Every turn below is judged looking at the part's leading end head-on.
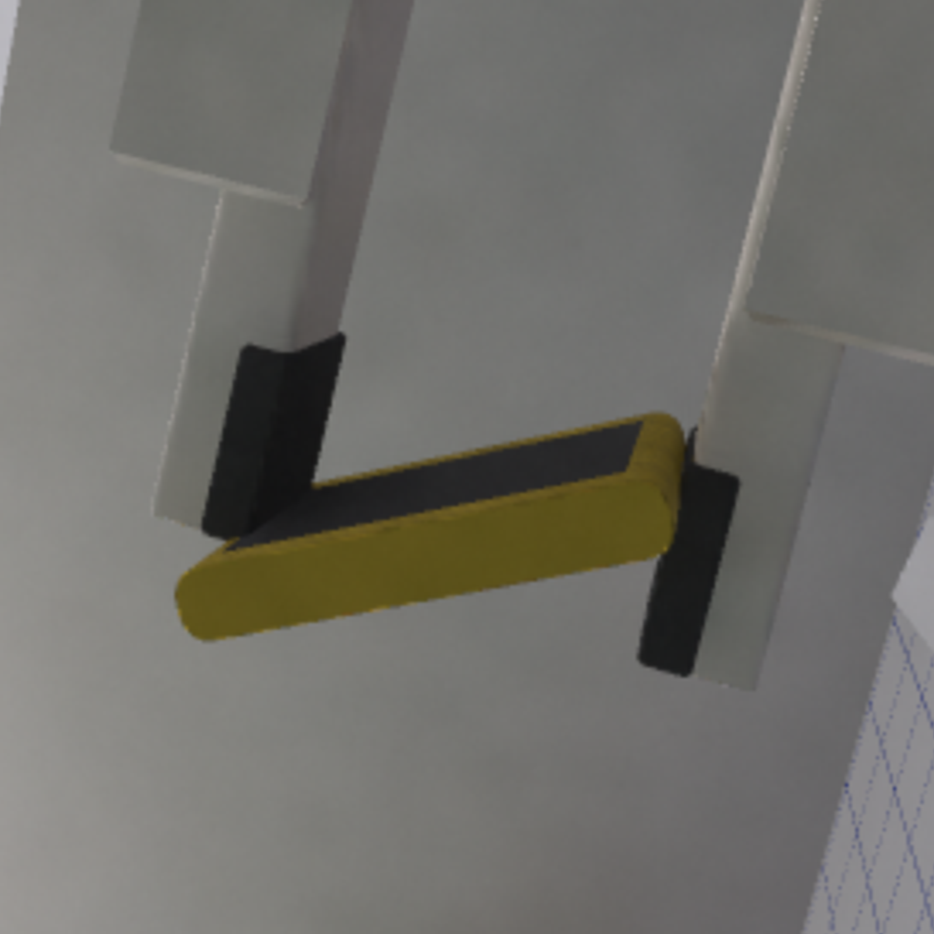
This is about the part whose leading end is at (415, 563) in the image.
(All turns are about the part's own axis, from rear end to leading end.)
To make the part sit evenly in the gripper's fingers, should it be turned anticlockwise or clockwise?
clockwise
